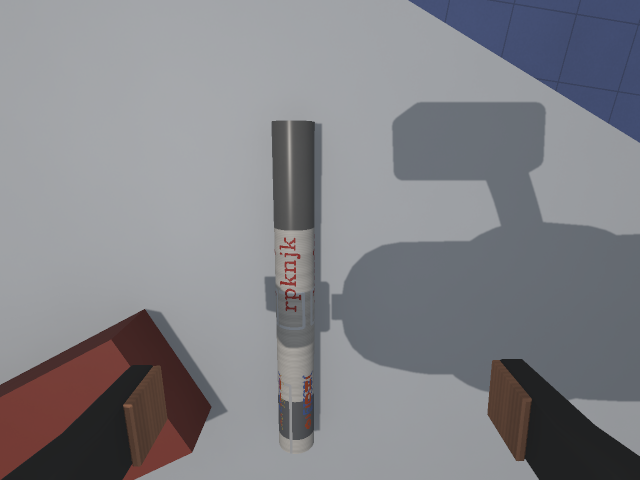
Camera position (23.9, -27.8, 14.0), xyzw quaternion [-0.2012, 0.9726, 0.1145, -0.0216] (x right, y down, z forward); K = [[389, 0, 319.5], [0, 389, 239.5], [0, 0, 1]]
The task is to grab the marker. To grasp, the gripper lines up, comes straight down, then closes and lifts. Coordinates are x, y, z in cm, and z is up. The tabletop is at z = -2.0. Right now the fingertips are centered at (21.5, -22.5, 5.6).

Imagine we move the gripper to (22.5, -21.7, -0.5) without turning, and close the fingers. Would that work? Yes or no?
No

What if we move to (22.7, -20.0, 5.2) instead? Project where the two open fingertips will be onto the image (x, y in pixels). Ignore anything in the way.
(98, 442) and (395, 438)

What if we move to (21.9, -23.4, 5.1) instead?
(169, 347) and (483, 342)
